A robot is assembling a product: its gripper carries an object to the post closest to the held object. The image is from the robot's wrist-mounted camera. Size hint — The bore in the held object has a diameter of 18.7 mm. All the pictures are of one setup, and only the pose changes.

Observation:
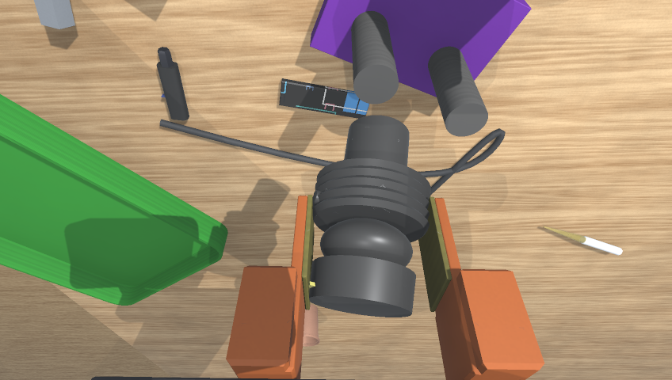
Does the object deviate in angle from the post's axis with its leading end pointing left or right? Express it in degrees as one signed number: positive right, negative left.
10
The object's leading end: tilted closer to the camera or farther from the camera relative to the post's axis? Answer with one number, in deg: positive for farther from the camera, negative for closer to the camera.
-14
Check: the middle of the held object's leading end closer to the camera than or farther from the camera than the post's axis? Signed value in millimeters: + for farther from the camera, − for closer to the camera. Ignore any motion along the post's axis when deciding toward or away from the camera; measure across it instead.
7
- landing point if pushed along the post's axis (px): (375, 101)
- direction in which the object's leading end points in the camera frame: [0.14, -0.89, 0.43]
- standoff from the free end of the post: 20 mm

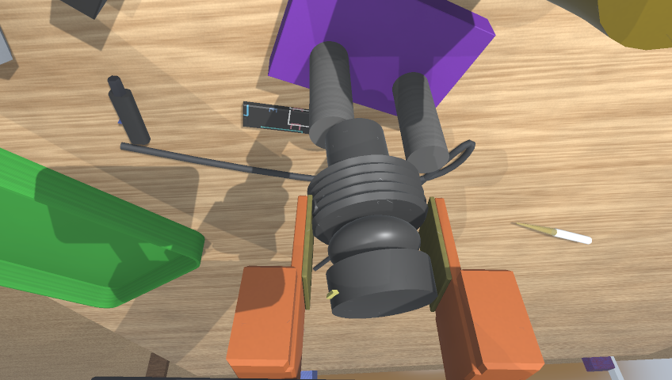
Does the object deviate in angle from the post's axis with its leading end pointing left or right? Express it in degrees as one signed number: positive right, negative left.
-4
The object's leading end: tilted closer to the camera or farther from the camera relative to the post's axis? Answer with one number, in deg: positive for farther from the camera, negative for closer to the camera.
-5
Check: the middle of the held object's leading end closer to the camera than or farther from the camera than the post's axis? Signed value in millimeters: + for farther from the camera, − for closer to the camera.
1
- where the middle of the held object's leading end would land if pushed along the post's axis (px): (353, 134)
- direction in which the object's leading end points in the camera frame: [-0.12, -0.85, 0.51]
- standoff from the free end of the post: 2 mm

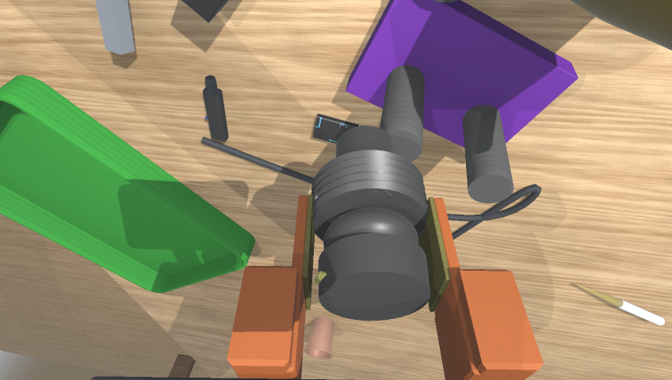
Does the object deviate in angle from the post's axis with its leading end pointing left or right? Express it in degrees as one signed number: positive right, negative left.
-10
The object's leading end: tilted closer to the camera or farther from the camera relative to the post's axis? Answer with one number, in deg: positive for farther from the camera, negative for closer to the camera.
0
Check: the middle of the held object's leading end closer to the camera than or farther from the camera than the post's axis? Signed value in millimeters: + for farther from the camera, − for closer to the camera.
0
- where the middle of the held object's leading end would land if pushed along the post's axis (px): (365, 142)
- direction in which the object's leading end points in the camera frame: [0.01, -0.75, 0.66]
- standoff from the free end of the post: 3 mm
